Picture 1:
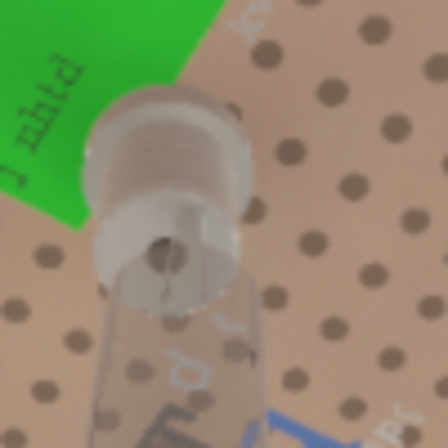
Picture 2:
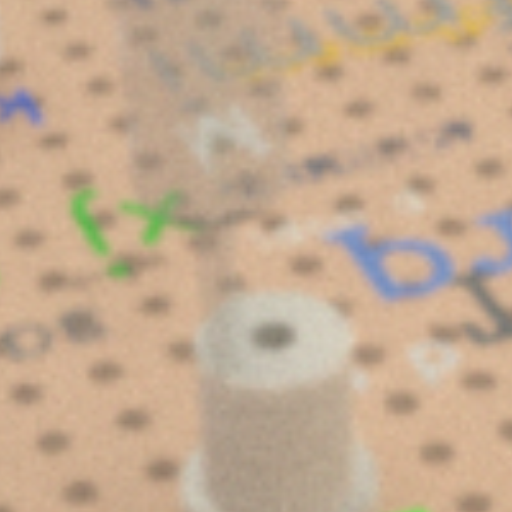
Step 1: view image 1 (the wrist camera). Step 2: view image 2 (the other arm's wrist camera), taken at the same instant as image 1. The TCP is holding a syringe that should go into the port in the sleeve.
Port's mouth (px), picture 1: (166,256)
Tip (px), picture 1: (189,219)
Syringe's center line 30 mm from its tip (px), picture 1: (180,382)
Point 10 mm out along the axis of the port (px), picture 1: (166,309)
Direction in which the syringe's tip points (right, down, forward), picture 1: [0.01, -0.45, 0.90]
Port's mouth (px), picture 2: (272,336)
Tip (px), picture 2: (222,344)
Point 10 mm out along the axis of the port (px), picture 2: (268,245)
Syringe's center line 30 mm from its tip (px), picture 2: (203,69)
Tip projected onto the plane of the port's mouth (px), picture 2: (222,352)
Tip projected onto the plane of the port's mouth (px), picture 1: (189,215)
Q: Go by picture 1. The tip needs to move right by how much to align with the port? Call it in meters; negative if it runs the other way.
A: -0.002
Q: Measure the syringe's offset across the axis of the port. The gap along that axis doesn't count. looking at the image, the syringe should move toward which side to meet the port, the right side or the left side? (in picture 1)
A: the left side
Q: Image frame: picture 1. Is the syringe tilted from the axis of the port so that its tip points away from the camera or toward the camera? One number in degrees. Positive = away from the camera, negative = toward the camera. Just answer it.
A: 2.9
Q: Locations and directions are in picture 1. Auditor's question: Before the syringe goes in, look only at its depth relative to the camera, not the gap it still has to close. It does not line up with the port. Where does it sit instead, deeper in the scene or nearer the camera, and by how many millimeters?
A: Nearer the camera, 5 mm
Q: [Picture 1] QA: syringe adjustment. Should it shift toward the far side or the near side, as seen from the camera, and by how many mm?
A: Far side, 5 mm
